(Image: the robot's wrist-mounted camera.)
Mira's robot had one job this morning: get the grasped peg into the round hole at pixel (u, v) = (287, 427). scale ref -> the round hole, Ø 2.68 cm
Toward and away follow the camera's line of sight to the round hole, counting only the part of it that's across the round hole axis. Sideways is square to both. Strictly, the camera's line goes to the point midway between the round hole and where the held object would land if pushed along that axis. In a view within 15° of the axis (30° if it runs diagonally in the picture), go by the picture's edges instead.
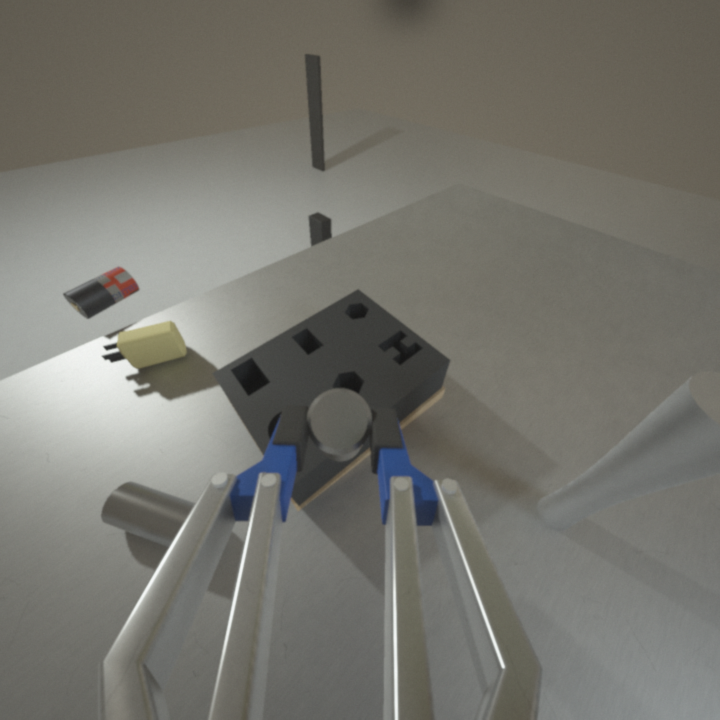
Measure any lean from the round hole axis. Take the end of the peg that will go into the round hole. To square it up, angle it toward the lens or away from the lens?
Toward the lens
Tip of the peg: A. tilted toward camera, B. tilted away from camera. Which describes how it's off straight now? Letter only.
B
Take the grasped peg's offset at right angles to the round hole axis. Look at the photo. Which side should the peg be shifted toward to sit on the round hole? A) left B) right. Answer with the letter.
A
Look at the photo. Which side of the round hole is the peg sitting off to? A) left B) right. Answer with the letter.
B
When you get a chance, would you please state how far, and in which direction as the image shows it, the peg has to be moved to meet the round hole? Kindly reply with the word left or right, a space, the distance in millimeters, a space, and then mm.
left 29 mm
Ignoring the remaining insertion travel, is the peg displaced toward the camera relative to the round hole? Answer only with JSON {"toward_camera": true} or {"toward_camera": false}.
{"toward_camera": true}
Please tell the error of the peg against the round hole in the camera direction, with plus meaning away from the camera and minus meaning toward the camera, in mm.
-33 mm
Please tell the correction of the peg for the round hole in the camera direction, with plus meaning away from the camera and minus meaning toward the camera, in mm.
+33 mm
